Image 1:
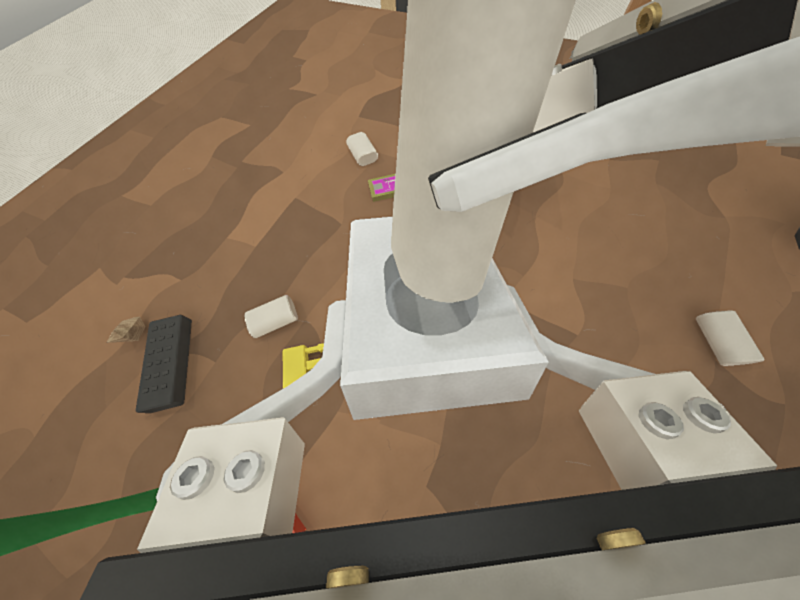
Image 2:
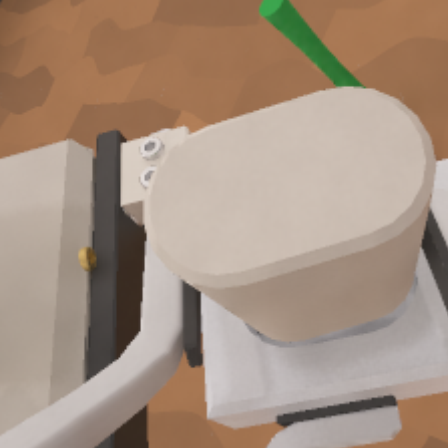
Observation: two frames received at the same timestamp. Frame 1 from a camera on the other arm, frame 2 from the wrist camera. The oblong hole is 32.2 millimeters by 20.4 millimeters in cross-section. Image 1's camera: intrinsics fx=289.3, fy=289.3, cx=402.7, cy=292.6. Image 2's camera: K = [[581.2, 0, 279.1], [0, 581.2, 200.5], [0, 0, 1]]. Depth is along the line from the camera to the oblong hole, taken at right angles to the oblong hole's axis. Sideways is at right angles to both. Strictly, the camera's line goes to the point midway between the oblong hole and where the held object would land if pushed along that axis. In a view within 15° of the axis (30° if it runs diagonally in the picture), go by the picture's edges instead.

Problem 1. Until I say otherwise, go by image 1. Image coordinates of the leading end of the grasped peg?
[432, 263]

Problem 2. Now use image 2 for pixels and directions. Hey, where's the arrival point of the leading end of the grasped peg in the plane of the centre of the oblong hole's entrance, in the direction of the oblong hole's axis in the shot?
[330, 288]

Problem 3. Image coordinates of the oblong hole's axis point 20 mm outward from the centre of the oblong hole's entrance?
[298, 236]

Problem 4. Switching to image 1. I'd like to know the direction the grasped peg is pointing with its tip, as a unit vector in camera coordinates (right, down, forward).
[-0.09, 0.78, 0.62]

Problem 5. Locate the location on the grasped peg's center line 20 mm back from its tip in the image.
[449, 173]

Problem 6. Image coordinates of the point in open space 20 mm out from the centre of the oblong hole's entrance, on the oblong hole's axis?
[428, 202]

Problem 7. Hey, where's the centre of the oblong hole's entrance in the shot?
[427, 281]

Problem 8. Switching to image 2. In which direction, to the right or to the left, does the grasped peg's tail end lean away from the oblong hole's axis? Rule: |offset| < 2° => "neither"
neither

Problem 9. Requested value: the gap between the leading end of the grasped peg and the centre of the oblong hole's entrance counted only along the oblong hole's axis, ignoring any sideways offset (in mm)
4

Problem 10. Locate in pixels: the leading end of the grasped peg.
[325, 279]

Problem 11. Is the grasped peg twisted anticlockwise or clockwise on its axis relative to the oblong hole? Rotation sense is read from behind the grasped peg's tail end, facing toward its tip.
anticlockwise

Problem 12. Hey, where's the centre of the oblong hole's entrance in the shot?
[324, 282]

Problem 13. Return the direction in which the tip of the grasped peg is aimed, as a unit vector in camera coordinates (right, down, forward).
[0.17, 0.34, 0.92]

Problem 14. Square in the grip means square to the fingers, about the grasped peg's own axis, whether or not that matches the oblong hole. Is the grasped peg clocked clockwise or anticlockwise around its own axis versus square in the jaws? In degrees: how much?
7° anticlockwise

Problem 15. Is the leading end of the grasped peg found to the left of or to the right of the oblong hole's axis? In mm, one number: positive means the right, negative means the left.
0

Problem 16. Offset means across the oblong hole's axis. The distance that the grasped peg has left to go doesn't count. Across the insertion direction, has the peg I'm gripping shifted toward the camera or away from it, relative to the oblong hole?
It has shifted toward the camera.

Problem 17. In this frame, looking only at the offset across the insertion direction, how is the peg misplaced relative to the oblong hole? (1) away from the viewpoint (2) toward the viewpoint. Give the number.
2

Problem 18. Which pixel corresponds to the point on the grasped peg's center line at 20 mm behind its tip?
[312, 247]

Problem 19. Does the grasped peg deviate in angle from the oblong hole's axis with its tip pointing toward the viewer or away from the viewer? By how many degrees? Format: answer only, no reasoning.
9° away

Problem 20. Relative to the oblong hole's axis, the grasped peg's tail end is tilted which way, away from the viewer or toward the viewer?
toward

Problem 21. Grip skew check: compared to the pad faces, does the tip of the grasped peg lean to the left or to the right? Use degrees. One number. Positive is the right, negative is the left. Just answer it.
11

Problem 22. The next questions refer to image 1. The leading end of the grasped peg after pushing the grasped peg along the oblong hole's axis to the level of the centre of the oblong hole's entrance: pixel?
[432, 278]

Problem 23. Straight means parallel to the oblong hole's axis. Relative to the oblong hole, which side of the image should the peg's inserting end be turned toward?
Right

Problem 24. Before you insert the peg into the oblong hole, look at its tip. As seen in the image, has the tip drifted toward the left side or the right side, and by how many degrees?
The left side, 7 degrees

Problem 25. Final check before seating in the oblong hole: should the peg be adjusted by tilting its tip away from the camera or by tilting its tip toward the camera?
It should be adjusted by tilting its tip 6° away from the camera.

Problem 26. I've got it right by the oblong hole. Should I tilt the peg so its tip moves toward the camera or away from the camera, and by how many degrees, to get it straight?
Tip away from the camera, 6°
